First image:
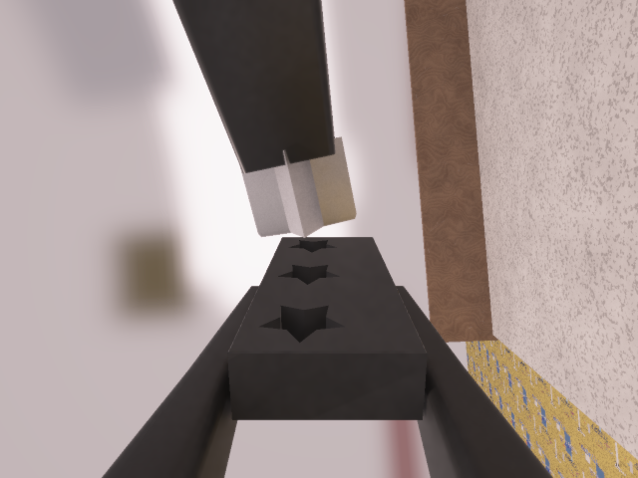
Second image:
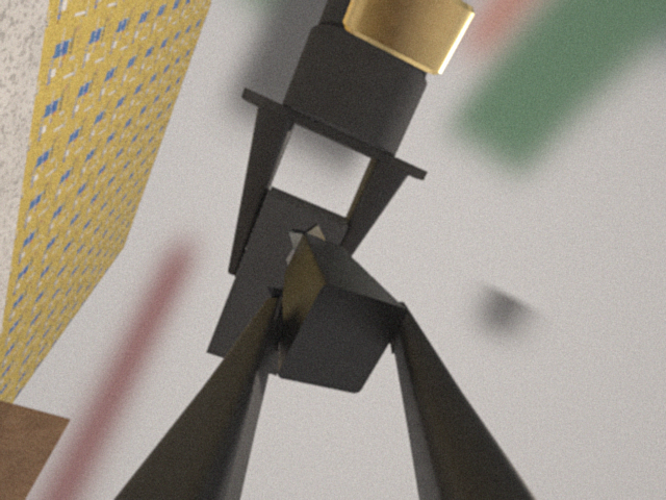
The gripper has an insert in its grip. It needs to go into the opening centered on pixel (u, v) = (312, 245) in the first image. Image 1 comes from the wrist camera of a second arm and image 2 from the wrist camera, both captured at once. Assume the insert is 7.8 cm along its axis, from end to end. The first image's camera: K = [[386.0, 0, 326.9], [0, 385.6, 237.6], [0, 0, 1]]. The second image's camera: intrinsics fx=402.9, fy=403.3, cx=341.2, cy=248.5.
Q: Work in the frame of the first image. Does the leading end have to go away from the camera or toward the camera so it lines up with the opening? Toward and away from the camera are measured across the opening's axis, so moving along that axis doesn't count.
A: Away
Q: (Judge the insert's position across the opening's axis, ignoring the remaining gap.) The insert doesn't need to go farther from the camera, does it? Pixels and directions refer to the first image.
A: Yes, it does.
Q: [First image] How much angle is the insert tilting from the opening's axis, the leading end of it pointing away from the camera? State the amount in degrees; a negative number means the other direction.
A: 1
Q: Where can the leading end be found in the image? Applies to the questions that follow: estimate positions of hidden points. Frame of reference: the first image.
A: [308, 224]
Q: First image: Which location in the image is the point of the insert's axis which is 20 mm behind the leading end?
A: [290, 142]
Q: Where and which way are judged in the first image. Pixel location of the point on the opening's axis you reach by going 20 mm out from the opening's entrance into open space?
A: [312, 205]
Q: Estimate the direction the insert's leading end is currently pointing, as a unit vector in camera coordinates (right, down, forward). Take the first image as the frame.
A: [0.21, 0.94, 0.27]
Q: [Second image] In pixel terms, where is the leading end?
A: [307, 246]
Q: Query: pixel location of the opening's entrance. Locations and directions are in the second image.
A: [260, 349]
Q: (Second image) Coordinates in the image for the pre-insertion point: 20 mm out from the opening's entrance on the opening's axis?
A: [255, 368]
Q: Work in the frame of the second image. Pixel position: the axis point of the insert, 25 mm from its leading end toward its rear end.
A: [315, 269]
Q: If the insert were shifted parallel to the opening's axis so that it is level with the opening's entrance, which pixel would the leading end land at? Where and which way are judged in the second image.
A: [310, 226]
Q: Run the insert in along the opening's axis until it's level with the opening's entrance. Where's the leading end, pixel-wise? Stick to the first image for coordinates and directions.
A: [310, 336]
